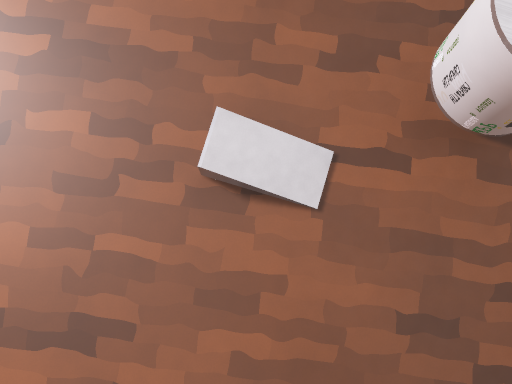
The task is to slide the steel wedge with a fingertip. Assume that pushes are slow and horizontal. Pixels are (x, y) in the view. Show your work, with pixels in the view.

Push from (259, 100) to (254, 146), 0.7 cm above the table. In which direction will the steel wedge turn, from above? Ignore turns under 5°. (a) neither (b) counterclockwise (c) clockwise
Center of mass: (252, 156)
The line of the push goes through the center of mass.
That leaves almost no lever to turn it.
Answer: a
